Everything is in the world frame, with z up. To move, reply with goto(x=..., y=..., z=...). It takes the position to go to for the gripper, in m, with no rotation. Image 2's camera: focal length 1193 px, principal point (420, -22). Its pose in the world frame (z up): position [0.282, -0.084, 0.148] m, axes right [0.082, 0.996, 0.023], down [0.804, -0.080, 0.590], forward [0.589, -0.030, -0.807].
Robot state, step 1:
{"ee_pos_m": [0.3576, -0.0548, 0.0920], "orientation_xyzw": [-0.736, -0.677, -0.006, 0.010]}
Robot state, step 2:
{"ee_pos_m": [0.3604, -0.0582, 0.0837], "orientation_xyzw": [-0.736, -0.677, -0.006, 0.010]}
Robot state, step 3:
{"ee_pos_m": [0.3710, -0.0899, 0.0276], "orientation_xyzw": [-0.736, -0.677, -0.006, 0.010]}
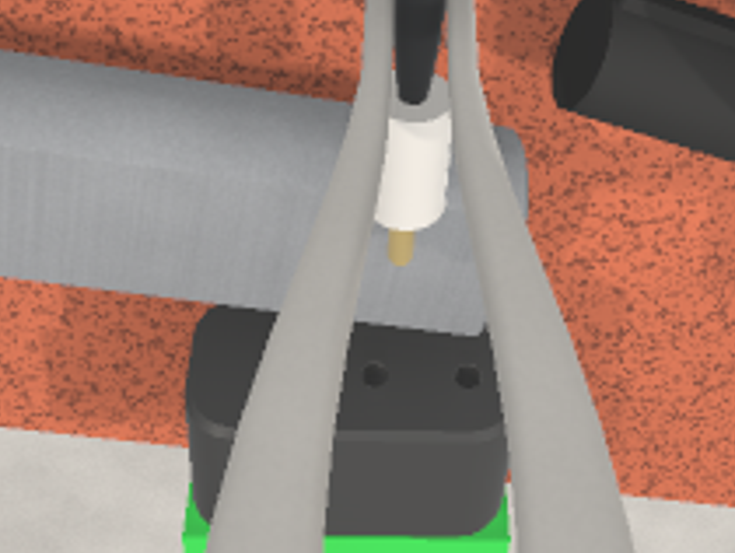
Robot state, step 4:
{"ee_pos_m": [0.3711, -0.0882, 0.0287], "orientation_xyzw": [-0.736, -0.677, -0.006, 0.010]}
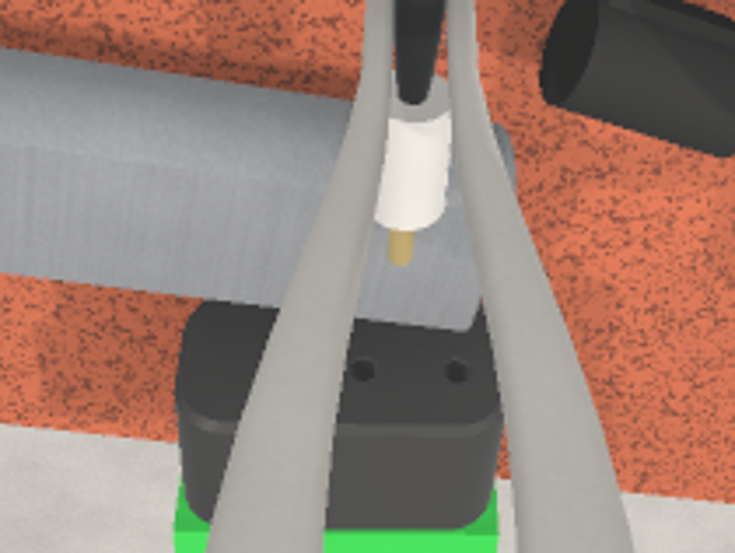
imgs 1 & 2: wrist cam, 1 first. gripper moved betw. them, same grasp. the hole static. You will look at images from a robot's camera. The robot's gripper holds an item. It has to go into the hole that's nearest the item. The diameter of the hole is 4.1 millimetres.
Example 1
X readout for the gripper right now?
0.3711 m
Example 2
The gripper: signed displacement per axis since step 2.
[0.0107, -0.0300, -0.0550]
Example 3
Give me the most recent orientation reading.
[-0.736, -0.677, -0.006, 0.010]
